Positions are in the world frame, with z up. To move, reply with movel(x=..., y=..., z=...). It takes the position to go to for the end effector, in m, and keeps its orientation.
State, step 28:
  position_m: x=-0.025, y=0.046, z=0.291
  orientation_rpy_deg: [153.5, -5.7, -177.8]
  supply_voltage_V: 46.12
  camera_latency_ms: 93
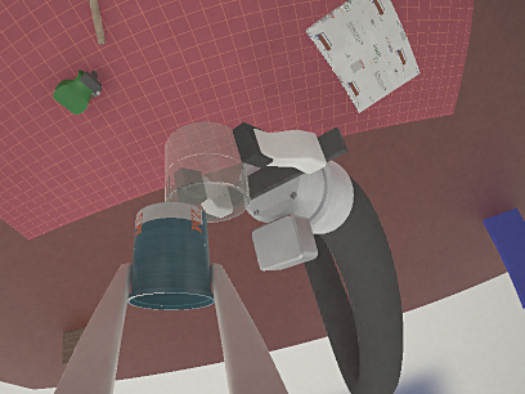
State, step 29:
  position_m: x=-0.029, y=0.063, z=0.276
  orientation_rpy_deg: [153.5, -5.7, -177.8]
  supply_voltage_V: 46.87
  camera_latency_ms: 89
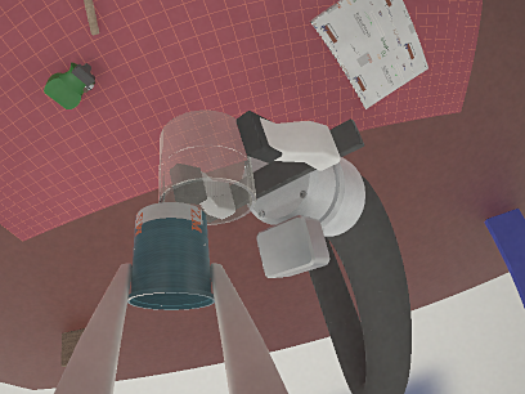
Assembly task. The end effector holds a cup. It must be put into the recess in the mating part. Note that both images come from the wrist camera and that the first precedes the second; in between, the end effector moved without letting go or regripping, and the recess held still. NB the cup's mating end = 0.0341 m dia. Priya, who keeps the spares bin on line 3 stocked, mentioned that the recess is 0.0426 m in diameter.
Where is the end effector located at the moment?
x=-0.029, y=0.063, z=0.276
